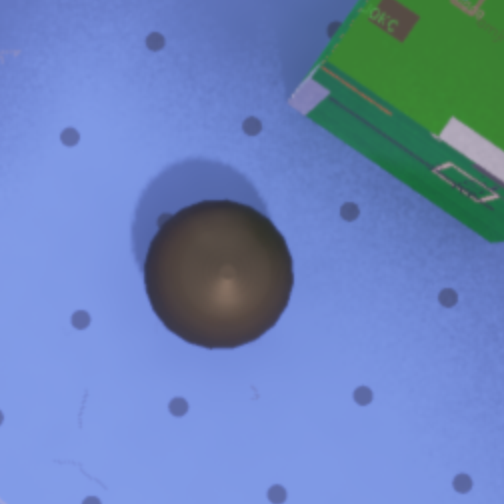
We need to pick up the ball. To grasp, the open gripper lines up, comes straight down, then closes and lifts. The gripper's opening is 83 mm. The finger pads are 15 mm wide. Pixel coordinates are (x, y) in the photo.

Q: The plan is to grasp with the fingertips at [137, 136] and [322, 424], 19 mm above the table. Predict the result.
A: It's held firmly, and lifts cleanly.
